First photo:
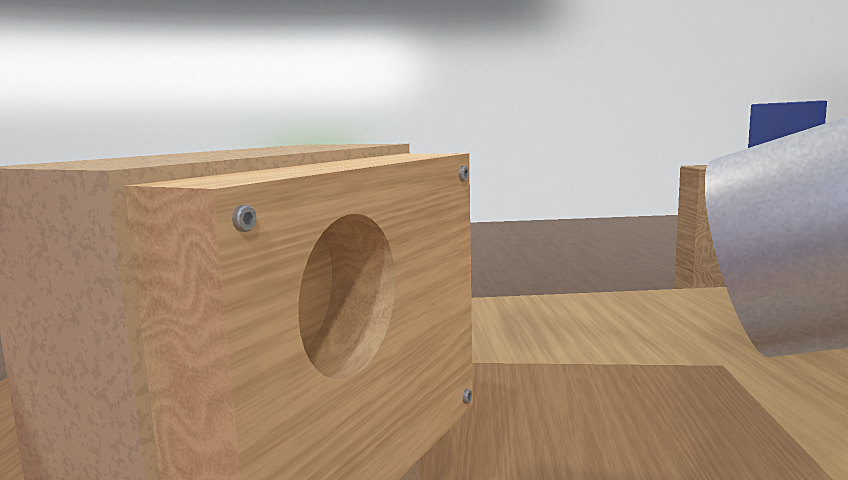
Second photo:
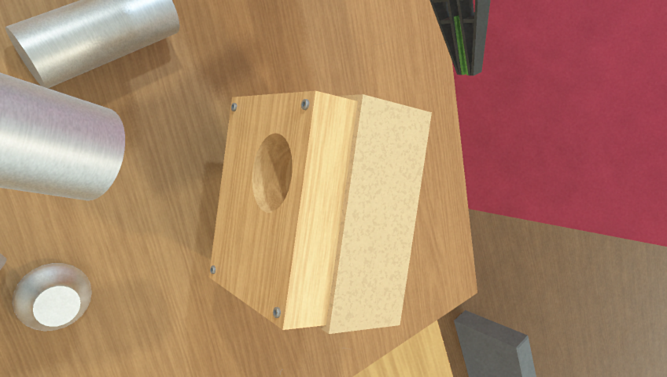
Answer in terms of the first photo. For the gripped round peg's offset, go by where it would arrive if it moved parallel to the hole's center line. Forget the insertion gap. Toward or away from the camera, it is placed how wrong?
Too much toward the camera
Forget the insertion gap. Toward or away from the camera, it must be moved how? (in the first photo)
Away from the camera
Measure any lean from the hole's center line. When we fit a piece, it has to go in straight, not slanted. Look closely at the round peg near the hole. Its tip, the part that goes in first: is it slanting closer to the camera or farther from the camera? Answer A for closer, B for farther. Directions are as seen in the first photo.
B
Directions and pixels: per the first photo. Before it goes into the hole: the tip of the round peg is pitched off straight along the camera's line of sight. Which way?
Away from the lens
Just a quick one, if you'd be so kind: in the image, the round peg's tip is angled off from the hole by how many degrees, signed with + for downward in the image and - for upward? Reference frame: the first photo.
+17°
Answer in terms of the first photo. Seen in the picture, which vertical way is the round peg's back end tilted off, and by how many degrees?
Up, 17°
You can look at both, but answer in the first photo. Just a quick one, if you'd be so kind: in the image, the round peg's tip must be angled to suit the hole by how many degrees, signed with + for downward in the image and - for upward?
-17°
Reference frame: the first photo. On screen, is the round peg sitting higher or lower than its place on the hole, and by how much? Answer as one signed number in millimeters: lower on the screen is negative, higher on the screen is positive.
+14.4 mm
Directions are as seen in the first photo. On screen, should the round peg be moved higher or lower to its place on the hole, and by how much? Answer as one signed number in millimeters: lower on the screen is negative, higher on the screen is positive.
-14.4 mm
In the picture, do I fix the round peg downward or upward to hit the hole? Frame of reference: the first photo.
Fix it downward in the picture.
